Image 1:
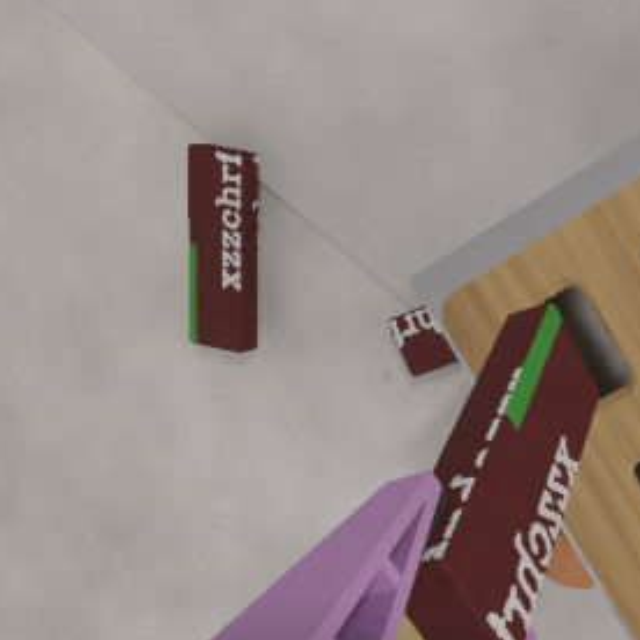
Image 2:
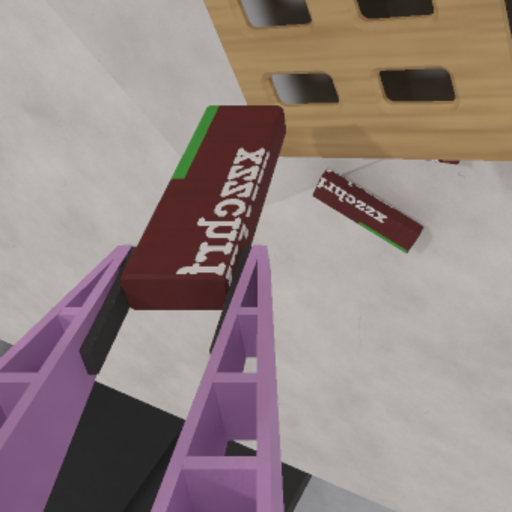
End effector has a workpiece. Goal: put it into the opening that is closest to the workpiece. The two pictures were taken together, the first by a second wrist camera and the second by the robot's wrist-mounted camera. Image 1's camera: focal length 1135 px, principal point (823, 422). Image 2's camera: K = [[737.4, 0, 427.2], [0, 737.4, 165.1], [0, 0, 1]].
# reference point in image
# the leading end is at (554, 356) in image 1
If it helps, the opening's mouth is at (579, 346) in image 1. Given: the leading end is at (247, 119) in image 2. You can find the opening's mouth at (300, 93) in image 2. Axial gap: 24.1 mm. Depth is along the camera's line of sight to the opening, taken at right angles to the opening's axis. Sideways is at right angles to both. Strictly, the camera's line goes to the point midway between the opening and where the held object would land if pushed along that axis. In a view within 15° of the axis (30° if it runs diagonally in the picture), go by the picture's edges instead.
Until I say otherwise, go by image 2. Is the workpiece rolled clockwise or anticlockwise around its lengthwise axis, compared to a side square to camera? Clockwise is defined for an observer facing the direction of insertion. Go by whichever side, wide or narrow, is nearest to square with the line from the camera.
Anticlockwise
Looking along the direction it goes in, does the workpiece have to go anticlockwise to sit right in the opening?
Yes
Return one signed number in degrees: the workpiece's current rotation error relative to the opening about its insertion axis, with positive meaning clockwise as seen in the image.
13
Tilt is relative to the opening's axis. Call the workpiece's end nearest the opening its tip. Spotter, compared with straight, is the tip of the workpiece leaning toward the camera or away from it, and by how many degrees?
Away from the camera, 18°
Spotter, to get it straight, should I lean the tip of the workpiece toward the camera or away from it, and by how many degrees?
Toward the camera, 18°
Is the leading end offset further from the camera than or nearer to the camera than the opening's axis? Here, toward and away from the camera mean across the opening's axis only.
Nearer
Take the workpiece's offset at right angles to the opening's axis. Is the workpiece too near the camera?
Yes
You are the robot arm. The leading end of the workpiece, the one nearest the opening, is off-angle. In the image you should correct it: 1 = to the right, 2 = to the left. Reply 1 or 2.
1
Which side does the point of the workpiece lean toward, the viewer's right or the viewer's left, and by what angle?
The viewer's left, 12°
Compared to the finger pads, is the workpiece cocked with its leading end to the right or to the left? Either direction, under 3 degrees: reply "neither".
neither
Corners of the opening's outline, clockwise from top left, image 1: (527, 309), (572, 282), (631, 382), (586, 407)
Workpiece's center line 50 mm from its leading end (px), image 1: (478, 553)
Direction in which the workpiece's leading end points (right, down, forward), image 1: [0.00, -0.56, 0.83]
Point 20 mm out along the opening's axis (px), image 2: (264, 132)
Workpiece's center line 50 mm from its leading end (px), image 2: (195, 246)
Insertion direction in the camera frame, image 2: [0.35, -0.58, 0.73]
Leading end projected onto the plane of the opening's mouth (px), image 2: (293, 72)
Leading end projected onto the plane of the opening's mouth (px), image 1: (607, 329)
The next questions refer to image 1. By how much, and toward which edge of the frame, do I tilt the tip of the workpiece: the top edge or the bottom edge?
21° toward the bottom edge
